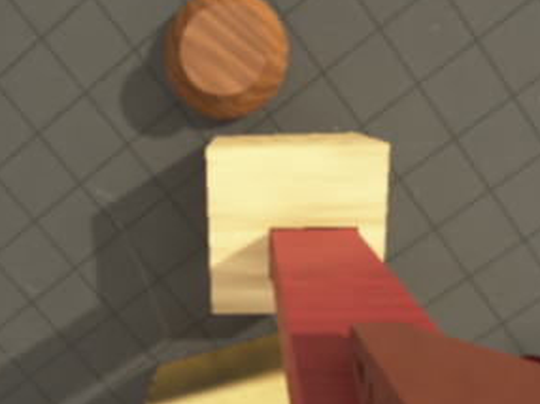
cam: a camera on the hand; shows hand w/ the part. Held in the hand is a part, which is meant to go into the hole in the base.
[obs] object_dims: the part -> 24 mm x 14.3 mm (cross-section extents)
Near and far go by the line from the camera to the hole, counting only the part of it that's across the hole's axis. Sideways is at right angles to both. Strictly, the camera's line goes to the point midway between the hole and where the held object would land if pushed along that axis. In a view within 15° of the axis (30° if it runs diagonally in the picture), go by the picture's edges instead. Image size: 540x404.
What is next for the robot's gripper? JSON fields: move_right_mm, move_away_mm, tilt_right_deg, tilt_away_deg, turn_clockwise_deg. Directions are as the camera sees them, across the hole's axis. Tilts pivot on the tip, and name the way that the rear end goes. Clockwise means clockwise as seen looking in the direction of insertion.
{"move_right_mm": 0.0, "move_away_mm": 0.0, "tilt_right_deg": 0, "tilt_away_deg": 0, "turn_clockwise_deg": 0}
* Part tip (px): (313, 253)
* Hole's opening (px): (313, 253)
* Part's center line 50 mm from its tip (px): (341, 320)
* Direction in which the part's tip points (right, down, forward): [0.05, -0.26, 0.96]
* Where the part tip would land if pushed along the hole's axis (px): (313, 253)
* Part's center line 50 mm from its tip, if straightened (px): (341, 319)
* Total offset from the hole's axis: 0 mm
